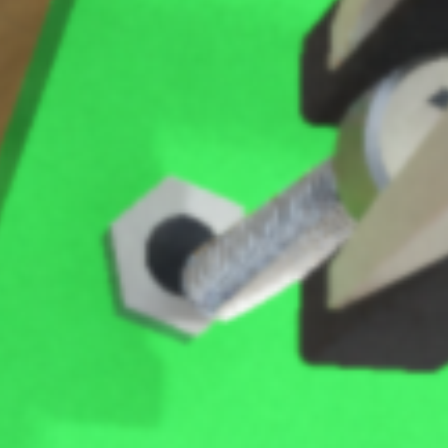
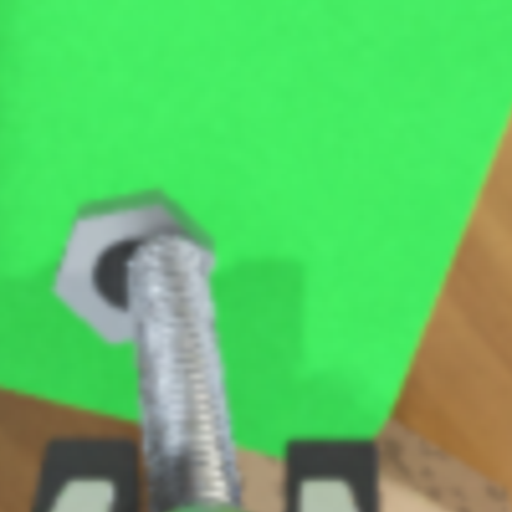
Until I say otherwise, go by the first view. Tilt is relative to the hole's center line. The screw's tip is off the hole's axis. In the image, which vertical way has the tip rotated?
Up
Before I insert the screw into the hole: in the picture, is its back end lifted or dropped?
Dropped
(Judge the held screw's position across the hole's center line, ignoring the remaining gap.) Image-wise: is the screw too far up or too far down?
Too far down
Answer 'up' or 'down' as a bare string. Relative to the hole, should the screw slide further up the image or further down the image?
up
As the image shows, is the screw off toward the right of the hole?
Yes
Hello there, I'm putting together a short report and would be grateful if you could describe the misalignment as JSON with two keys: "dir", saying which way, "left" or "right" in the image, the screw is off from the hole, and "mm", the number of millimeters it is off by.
{"dir": "right", "mm": 3}
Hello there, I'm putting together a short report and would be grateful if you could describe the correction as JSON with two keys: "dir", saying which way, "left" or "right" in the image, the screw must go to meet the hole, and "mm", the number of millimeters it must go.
{"dir": "left", "mm": 3}
